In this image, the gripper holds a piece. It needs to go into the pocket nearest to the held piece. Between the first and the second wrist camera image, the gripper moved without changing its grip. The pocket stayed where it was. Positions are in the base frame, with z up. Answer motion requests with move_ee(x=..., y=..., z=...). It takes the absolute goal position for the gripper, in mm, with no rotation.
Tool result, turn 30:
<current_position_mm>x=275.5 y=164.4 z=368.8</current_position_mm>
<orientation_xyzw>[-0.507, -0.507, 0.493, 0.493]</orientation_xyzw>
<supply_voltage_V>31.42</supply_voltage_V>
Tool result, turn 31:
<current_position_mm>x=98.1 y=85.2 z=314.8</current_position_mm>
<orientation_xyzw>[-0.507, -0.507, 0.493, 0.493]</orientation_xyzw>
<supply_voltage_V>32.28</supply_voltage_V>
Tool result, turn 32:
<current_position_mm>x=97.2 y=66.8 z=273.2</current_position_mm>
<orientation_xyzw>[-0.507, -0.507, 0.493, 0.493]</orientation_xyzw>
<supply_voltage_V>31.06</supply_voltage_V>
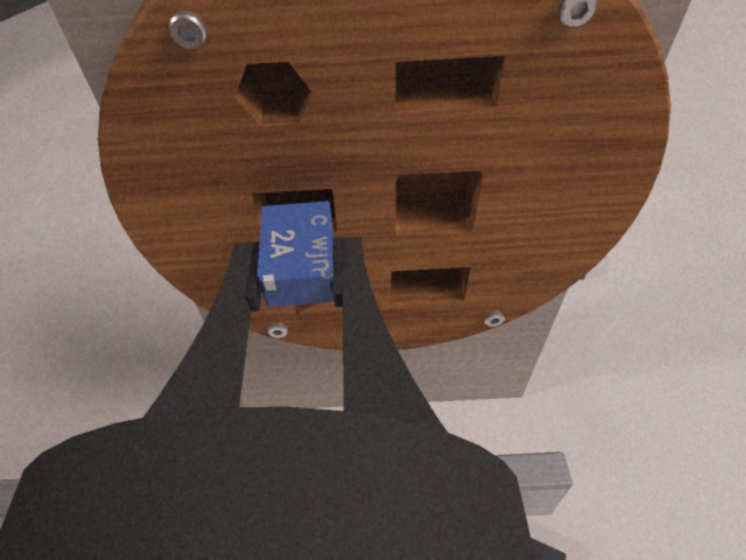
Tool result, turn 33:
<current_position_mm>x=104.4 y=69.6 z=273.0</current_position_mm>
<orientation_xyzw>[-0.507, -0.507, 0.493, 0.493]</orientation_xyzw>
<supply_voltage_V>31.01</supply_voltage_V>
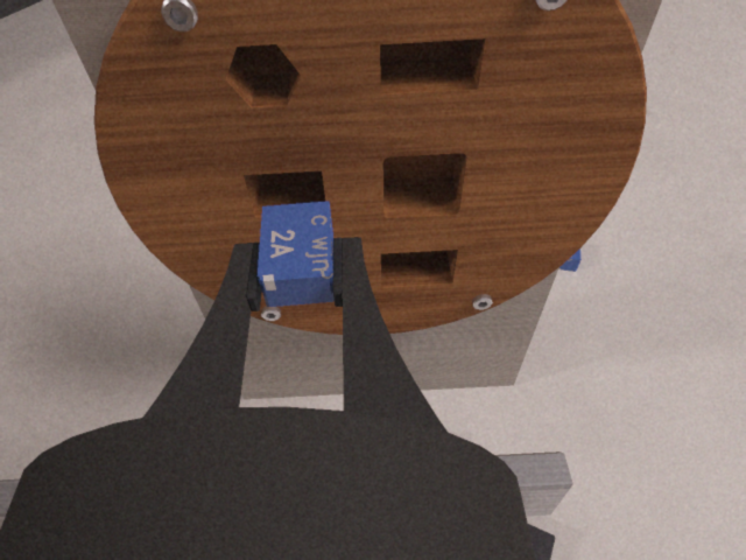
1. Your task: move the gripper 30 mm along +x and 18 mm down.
move_ee(x=134.4, y=69.6, z=255.0)

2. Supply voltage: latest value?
31.01 V

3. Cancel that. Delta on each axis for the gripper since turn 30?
x=-171.1 y=-94.8 z=-95.8
